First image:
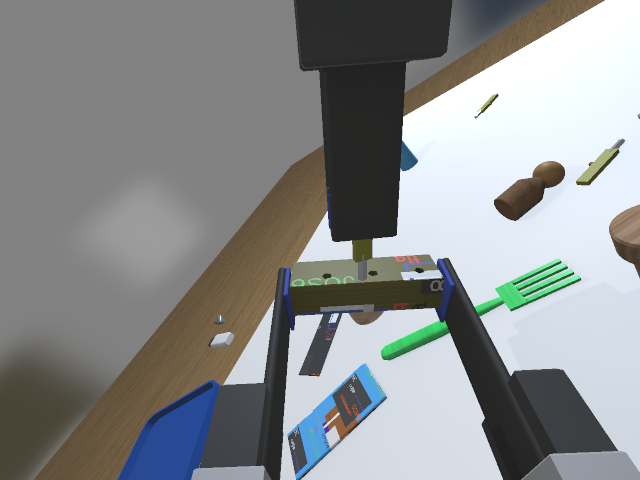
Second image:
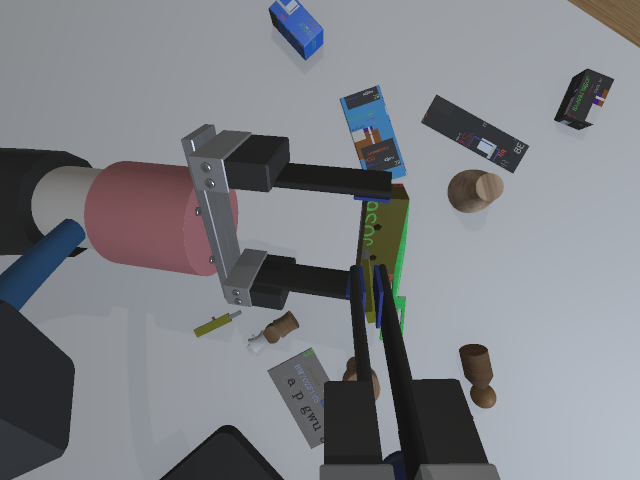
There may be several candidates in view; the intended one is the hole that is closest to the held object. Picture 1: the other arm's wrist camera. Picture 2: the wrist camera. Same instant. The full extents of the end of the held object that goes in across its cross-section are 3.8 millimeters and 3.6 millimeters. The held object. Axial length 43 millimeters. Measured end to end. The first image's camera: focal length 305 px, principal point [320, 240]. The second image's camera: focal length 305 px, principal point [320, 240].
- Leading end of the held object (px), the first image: [362, 278]
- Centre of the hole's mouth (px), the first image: [373, 273]
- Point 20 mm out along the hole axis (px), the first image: [373, 232]
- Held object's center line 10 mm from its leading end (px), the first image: [362, 259]
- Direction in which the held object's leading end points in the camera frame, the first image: [0.07, 0.85, 0.52]
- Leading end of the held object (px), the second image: [365, 251]
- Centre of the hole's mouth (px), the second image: [372, 257]
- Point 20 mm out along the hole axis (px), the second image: [377, 284]
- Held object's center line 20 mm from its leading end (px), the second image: [367, 278]
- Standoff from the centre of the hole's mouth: 1 mm
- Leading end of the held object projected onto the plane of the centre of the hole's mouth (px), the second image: [365, 250]
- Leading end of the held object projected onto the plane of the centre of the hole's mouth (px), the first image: [362, 279]
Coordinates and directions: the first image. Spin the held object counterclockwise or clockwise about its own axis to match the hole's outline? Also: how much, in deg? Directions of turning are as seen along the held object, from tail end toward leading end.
Hard to tell from this view: somewhere between 31° clockwise and 3° counterclockwise. A closer look or another angle would help.
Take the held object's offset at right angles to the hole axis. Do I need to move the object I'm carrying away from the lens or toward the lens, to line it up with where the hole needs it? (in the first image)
I need to move it away from the lens.
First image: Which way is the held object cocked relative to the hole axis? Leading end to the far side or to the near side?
Far side
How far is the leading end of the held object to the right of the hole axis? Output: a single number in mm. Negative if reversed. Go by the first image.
-5
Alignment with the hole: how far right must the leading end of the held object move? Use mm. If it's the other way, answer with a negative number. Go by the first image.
5
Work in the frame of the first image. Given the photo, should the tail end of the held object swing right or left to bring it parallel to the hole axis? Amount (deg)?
Left, 1°
